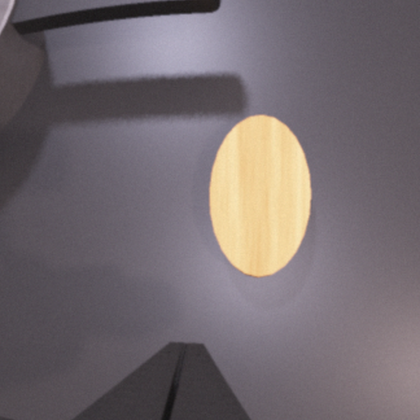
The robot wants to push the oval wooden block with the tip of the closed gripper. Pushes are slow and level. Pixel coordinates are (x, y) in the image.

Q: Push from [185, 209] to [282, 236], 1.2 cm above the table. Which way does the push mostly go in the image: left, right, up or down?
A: right

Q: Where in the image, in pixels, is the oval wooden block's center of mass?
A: [259, 196]

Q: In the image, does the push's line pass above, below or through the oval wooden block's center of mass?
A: Below it

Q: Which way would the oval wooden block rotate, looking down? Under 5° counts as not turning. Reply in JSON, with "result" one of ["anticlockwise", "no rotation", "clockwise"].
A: {"result": "anticlockwise"}
